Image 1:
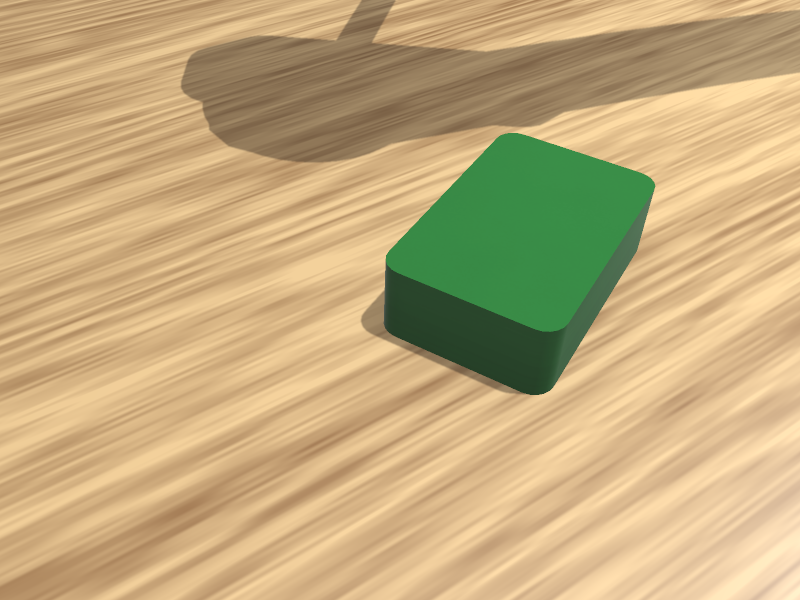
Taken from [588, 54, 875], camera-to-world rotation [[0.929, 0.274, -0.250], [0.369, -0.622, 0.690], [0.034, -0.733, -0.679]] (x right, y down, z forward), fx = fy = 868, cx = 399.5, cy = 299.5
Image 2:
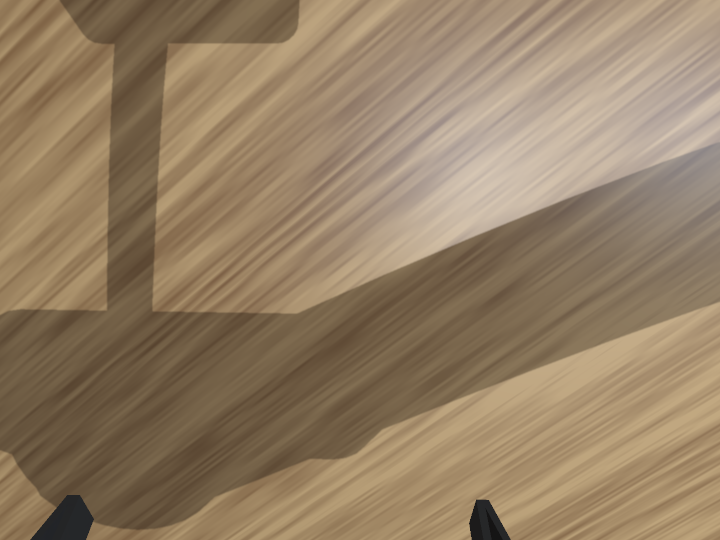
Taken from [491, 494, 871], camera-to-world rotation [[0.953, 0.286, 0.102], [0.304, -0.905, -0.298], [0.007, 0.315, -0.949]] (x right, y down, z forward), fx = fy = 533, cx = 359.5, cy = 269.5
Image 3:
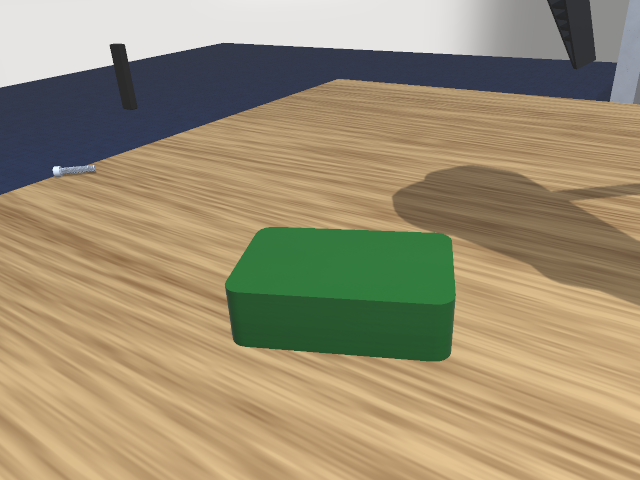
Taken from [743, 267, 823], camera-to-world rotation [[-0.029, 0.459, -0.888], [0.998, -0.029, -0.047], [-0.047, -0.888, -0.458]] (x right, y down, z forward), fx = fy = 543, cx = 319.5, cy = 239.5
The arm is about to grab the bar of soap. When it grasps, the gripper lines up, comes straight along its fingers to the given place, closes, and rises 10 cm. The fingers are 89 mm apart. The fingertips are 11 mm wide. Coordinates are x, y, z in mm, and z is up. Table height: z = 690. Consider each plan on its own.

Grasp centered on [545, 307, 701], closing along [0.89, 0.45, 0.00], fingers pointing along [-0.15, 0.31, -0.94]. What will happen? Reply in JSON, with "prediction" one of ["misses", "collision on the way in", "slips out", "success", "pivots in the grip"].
{"prediction": "slips out"}

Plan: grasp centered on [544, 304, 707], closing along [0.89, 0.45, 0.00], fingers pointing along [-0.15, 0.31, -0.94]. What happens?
It slips out as the fingers close.

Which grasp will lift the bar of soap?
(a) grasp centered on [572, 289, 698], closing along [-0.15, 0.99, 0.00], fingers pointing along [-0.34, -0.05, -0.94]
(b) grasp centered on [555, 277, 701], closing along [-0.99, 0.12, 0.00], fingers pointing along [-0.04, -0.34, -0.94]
(b)
